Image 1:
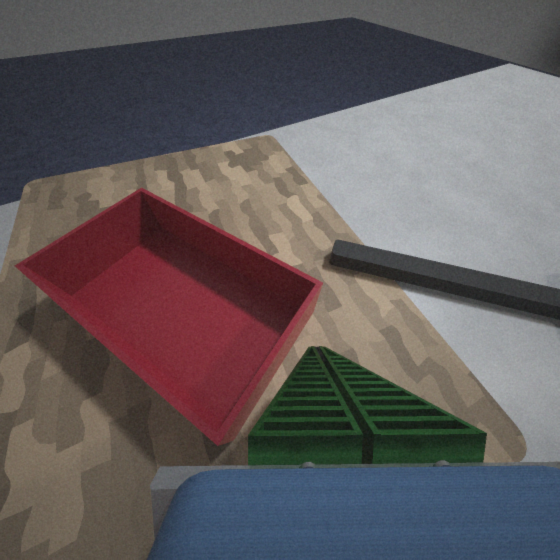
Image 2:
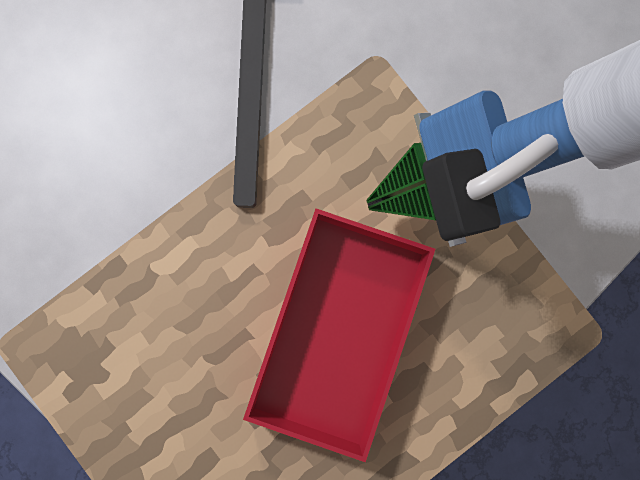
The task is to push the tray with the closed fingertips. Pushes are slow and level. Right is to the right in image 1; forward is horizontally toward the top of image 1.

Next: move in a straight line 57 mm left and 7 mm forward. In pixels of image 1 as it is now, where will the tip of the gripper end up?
(226, 346)

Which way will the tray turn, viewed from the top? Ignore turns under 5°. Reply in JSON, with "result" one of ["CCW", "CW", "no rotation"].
{"result": "CW"}

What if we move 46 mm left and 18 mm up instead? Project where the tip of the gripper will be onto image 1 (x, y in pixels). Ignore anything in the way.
(238, 350)

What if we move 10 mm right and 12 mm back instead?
(335, 379)

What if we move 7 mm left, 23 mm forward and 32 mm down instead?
(299, 338)

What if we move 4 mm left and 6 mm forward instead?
(309, 349)

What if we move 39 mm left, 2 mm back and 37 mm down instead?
(257, 372)

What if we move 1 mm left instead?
(315, 358)

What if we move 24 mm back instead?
(320, 402)
